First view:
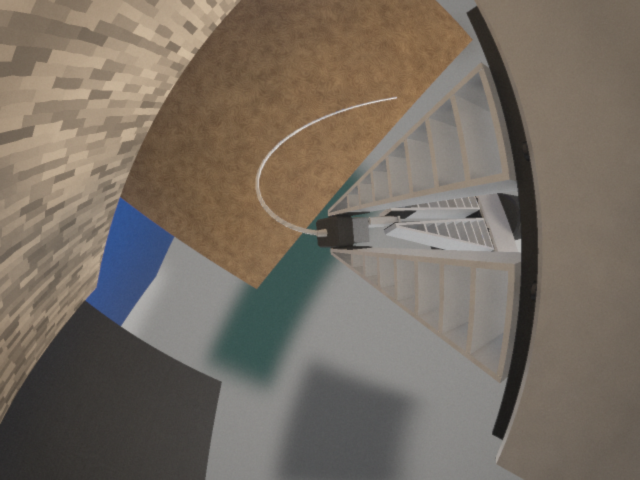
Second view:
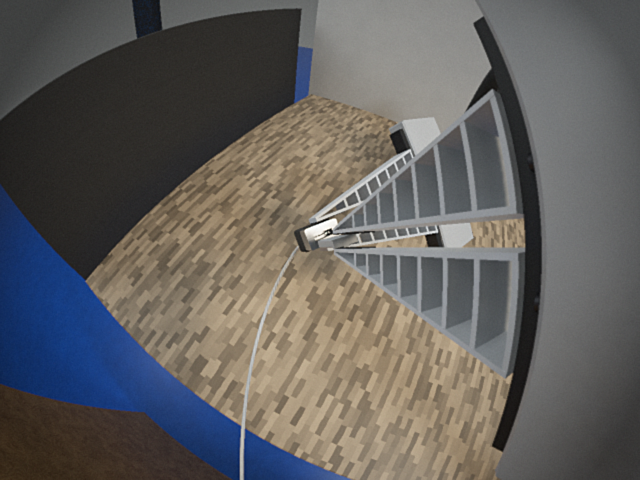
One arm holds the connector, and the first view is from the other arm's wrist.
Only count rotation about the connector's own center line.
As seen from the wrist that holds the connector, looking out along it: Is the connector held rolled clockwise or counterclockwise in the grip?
counterclockwise
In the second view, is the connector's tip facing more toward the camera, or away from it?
away
